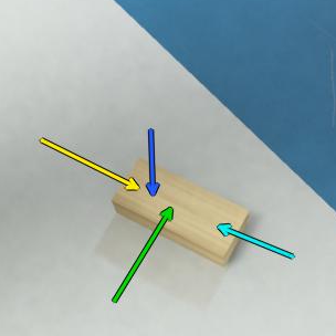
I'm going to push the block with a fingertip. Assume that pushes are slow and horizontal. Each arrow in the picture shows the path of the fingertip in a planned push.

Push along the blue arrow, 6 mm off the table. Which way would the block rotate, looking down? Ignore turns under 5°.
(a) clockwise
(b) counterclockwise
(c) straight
b
